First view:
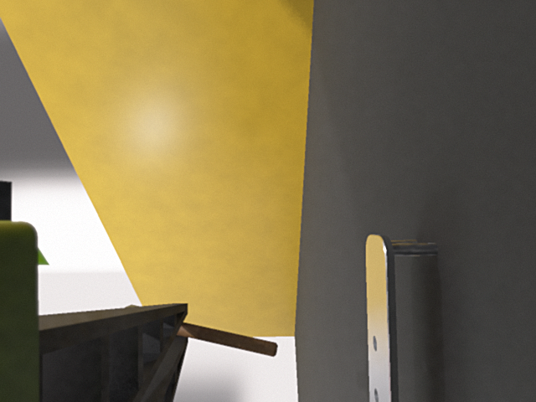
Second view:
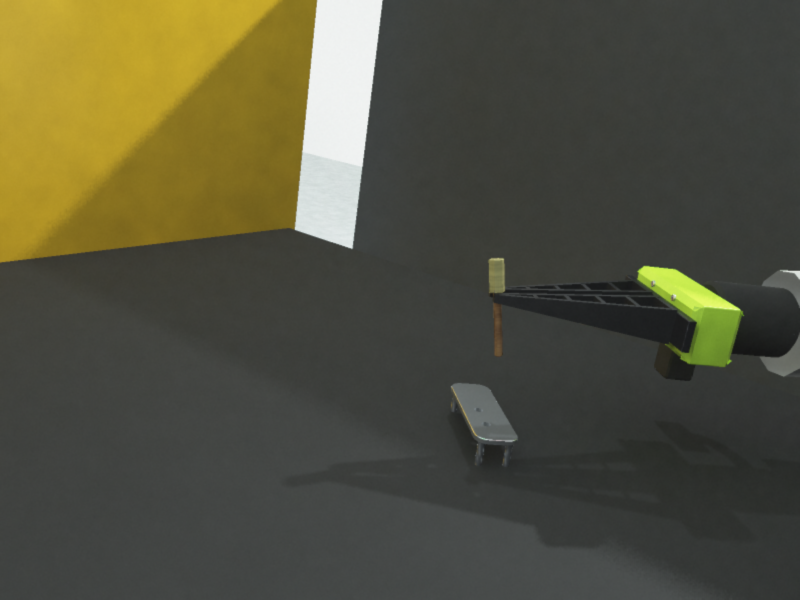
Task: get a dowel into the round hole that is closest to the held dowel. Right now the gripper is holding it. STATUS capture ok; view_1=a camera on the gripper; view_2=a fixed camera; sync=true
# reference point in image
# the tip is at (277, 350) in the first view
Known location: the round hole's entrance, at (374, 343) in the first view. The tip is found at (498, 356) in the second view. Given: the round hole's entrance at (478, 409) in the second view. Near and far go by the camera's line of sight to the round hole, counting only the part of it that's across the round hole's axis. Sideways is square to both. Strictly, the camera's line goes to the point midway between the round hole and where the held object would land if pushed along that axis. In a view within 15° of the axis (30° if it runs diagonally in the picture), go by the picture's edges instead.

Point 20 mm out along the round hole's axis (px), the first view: (329, 343)
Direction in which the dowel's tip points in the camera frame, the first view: [0.97, 0.15, -0.18]
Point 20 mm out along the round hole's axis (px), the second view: (483, 384)
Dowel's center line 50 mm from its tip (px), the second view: (497, 287)
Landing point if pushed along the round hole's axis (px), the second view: (488, 410)
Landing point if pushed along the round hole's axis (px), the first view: (380, 349)
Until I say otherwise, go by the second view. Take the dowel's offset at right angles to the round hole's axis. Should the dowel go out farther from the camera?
No
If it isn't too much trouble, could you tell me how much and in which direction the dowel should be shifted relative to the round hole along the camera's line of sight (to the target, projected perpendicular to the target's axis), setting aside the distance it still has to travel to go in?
2.7 mm toward the camera
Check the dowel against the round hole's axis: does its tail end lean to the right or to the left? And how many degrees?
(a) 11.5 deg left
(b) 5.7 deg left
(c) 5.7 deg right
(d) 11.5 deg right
a
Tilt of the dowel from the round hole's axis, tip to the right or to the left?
Right
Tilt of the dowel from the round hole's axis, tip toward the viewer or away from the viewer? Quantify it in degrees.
Toward, 6.6 deg
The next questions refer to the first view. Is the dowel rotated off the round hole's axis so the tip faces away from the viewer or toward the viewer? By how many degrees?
Toward, 5.2 deg
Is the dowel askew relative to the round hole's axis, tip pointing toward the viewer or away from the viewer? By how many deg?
Toward, 5.2 deg
